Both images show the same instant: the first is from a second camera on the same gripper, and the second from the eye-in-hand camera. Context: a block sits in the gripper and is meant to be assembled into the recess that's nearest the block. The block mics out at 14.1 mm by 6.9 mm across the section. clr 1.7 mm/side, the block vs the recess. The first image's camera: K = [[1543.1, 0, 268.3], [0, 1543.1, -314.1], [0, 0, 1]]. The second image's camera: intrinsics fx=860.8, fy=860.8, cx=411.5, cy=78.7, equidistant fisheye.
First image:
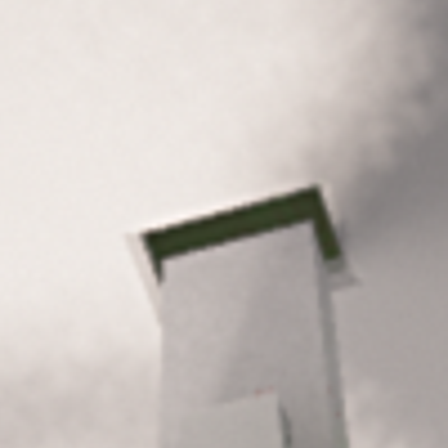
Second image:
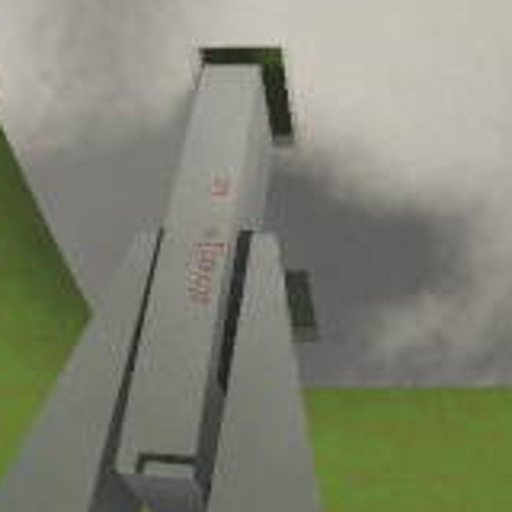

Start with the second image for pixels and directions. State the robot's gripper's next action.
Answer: It's lined up and straight, so guide it straight in.
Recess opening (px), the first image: (244, 259)
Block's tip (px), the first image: (246, 268)
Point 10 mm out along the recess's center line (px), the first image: (247, 340)
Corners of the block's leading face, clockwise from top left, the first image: (162, 259), (309, 220), (329, 276), (185, 314)
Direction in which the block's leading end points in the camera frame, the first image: [-0.05, -0.36, 0.93]
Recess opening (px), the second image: (247, 105)
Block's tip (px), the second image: (240, 106)
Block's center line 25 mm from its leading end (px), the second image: (209, 271)
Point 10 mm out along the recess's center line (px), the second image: (236, 164)
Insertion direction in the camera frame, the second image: [0.00, -0.68, 0.74]
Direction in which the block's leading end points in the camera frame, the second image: [0.00, -0.68, 0.73]
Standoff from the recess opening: 0.2 mm
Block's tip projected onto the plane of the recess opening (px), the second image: (240, 105)
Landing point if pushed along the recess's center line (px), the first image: (246, 266)
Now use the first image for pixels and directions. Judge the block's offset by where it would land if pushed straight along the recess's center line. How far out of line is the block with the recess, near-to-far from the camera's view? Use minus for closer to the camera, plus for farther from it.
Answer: +0.9 mm
